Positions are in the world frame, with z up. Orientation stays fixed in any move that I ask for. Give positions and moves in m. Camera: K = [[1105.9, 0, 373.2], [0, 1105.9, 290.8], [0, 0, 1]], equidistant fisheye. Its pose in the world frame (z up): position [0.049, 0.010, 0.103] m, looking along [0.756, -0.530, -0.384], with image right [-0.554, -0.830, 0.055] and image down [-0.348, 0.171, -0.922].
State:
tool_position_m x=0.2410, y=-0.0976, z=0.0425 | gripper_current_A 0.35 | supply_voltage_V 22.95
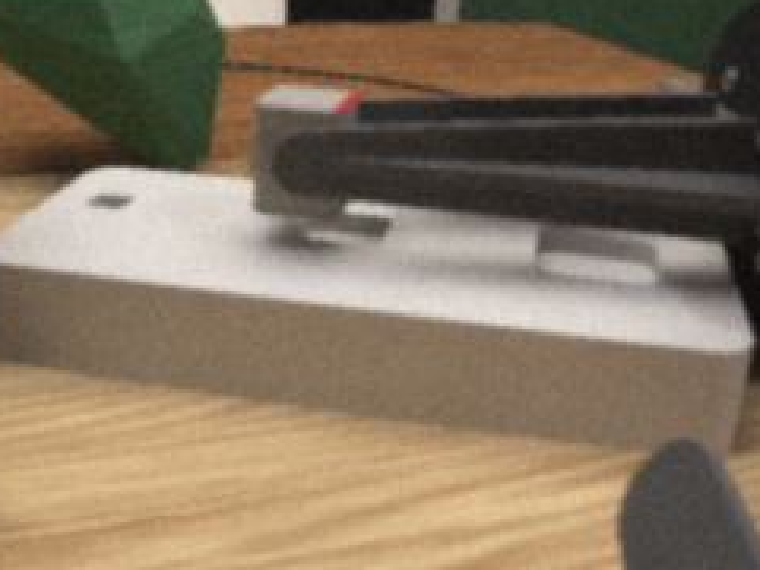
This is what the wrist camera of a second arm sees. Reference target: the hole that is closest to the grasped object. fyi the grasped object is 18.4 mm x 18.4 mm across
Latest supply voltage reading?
22.95 V
